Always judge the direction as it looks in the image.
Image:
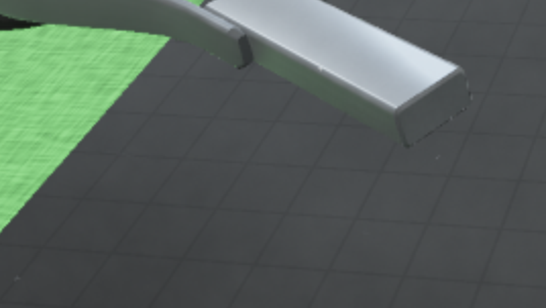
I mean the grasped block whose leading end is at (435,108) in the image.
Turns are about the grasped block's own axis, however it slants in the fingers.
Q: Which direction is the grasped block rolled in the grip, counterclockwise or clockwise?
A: Counterclockwise
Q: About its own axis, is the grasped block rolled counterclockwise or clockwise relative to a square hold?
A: Counterclockwise
